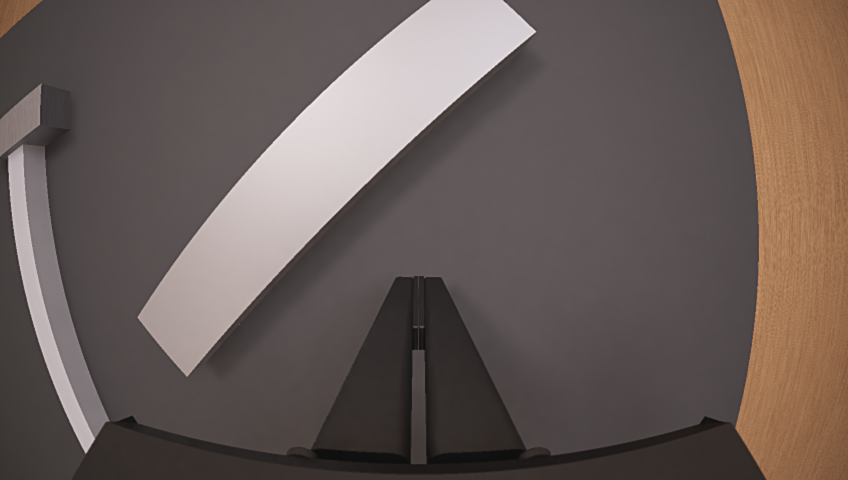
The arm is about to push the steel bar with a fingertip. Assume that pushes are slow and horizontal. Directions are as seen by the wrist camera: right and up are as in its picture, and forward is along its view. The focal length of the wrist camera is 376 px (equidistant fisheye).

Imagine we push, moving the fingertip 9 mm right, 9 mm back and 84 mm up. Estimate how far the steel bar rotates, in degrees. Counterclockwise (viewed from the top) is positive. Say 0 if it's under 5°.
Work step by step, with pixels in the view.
The push goes from [418, 286] to [445, 32].
In the view, it goes mostly up.
The center of mass is at [309, 179].
The push's line passes right of the center of mass.
Pushing up, right of the center of mass, turns it counterclockwise.
Answer: 14
